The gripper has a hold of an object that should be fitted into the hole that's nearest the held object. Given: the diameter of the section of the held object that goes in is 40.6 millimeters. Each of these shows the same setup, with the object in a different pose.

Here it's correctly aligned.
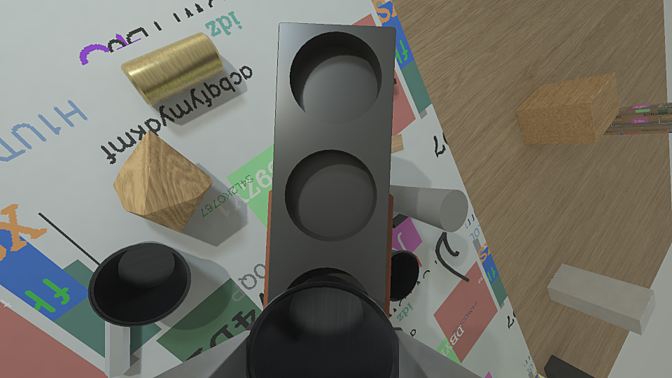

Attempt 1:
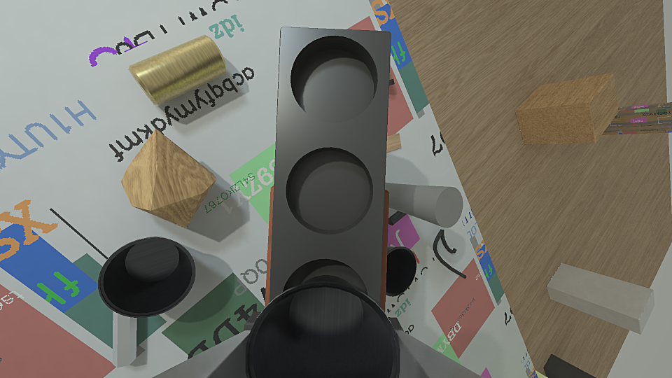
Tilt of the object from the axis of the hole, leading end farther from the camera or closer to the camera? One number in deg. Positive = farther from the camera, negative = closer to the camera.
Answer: 0
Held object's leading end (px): [326, 313]
